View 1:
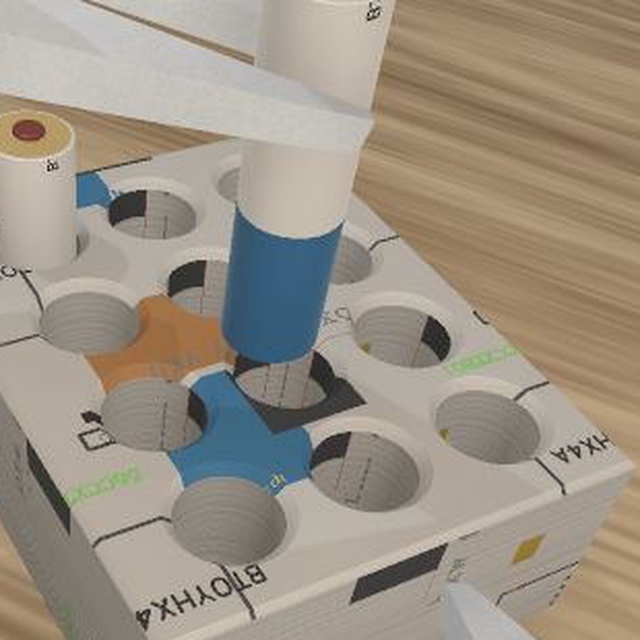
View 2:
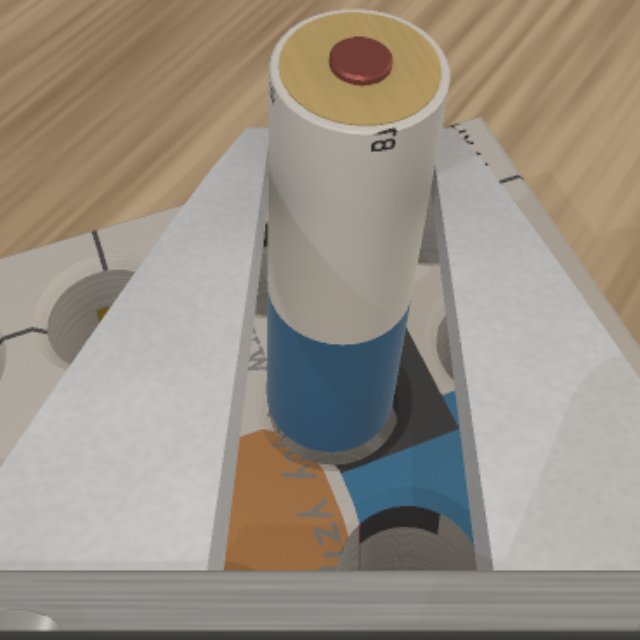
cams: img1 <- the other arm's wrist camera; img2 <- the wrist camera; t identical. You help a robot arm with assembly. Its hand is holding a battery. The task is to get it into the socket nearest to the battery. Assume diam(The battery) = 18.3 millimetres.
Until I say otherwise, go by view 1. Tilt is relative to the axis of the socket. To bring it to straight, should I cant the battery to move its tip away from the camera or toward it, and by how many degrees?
Tip toward the camera, 3.6°
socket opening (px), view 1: x=285, y=365
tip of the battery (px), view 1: x=268, y=330
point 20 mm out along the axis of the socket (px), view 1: x=302, y=279
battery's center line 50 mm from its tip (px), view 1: x=314, y=73
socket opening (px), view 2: x=333, y=397
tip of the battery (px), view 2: x=329, y=394
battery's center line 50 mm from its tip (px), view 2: x=351, y=164
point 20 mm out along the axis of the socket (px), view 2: x=332, y=322
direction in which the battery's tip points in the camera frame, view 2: [-0.06, 0.68, 0.73]
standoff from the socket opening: 8 mm
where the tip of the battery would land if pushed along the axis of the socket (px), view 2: x=330, y=423
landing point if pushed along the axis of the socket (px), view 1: x=262, y=364
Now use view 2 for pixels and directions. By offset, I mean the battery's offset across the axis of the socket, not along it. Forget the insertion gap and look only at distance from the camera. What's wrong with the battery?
Too close to the camera.
